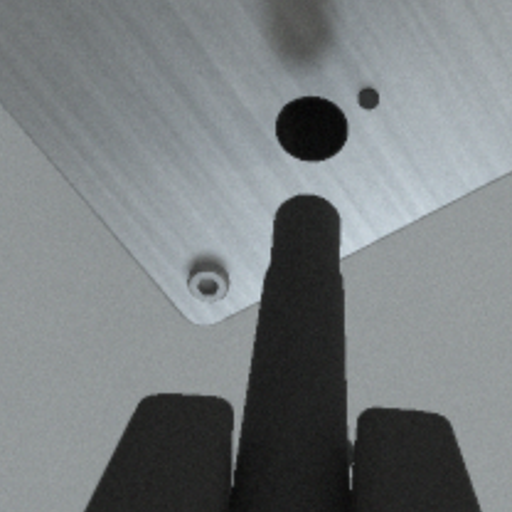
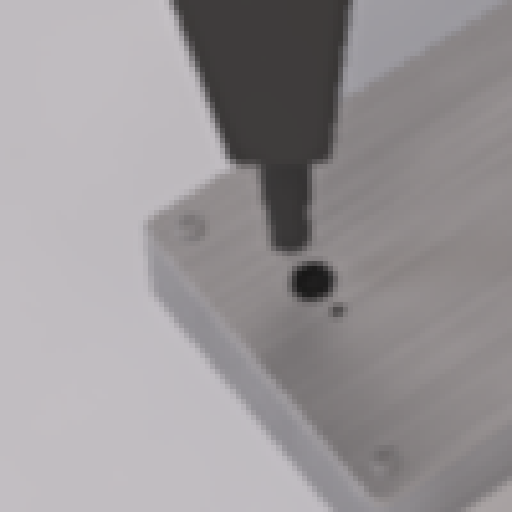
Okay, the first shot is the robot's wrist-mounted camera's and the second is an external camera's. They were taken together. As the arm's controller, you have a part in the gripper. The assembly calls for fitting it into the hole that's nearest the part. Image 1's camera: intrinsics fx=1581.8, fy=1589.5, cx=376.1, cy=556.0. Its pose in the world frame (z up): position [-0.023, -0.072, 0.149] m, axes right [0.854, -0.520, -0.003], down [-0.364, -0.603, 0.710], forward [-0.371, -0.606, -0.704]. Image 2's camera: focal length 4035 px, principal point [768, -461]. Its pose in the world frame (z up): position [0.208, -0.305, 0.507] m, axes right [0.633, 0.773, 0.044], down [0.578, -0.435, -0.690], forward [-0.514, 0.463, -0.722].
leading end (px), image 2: [290, 237]
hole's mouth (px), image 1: [311, 129]
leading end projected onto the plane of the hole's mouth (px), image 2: [293, 282]
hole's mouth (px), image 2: [312, 281]
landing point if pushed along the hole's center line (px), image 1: [311, 154]
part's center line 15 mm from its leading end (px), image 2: [285, 175]
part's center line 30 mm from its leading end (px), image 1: [293, 442]
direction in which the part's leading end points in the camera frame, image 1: [0.00, -0.71, 0.70]
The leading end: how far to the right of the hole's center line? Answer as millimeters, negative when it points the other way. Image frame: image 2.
-2.6
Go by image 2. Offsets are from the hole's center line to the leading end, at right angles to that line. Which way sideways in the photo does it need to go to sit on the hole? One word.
right
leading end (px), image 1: [307, 221]
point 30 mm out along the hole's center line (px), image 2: [304, 159]
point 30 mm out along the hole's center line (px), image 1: [300, 323]
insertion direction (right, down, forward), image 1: [0.00, -0.71, 0.70]
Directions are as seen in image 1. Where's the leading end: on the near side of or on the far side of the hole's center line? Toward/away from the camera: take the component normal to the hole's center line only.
far side
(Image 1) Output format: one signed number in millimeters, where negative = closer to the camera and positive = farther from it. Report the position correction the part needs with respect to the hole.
-2.6
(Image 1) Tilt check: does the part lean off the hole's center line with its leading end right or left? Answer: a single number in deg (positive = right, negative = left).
0
